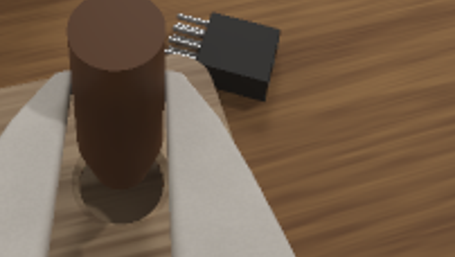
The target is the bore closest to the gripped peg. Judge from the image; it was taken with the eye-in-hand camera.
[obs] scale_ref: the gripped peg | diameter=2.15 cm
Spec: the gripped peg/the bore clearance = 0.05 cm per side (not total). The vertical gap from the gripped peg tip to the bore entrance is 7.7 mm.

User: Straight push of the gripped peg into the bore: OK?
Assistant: Yes. It's lined up and straight, so slide it straight in.
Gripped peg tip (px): (120, 163)
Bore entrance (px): (121, 179)
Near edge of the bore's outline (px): (123, 221)
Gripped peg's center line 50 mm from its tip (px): (117, 45)
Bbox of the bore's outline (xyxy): [79, 140, 163, 221]
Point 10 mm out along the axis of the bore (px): (120, 160)
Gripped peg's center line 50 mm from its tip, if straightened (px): (116, 45)
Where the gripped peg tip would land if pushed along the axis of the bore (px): (121, 178)
